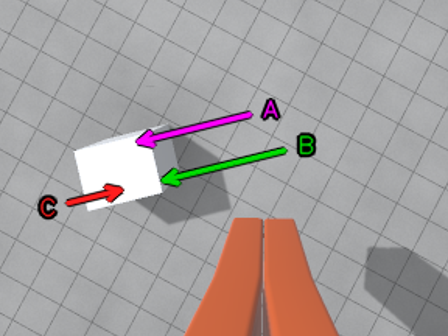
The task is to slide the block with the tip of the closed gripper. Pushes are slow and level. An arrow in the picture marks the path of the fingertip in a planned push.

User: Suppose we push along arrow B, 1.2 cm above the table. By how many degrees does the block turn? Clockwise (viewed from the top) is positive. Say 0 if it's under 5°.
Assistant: 23
